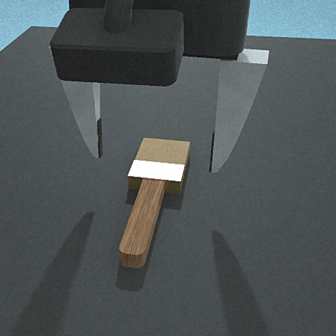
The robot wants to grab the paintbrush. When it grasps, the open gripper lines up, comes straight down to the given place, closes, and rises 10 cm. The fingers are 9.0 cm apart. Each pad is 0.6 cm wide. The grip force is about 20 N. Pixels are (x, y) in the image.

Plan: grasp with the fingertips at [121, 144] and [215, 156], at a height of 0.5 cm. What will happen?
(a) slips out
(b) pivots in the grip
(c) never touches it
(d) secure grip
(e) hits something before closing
d
